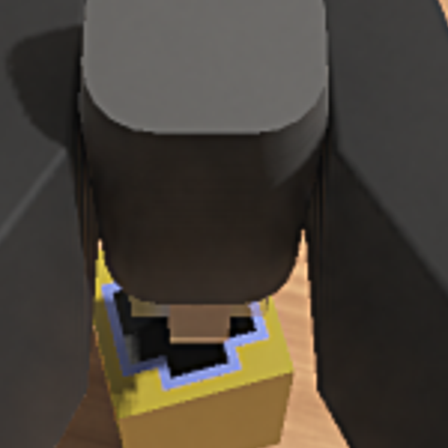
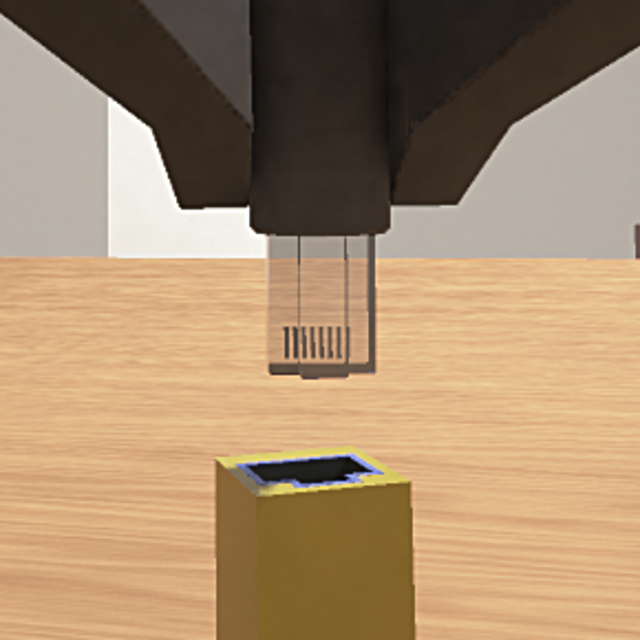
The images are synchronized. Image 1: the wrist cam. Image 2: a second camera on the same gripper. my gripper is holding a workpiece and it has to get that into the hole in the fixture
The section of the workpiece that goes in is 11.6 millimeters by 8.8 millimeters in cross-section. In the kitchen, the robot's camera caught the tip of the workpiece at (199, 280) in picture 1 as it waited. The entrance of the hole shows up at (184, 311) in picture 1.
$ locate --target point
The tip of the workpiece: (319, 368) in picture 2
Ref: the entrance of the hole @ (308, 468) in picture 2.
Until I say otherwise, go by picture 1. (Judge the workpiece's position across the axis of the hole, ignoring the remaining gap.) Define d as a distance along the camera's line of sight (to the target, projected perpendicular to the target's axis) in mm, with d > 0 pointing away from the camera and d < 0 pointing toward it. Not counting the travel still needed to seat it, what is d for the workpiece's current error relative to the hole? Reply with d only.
-0.6
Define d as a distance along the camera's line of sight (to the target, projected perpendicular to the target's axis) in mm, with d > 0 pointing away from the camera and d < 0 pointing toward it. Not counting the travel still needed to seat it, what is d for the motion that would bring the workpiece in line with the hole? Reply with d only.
0.6
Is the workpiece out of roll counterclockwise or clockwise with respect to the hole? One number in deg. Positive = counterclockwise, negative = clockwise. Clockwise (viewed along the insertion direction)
-15.2
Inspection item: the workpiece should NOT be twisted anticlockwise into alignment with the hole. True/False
False
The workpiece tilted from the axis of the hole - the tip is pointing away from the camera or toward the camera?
Away
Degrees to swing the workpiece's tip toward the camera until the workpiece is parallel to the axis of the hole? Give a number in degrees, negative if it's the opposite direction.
2.0
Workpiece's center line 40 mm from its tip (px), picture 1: (203, 99)
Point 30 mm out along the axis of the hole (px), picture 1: (179, 193)
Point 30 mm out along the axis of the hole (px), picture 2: (303, 193)
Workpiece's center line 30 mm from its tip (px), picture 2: (317, 96)
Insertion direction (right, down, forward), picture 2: [0.01, 0.99, -0.10]
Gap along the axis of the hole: 10.8 mm
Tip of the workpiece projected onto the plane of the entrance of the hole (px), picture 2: (322, 470)
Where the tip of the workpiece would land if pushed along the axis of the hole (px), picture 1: (199, 317)
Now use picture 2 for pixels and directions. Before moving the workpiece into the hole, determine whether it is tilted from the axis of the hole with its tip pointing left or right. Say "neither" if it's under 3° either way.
neither
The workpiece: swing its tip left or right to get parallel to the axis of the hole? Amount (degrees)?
Right, 0.7°
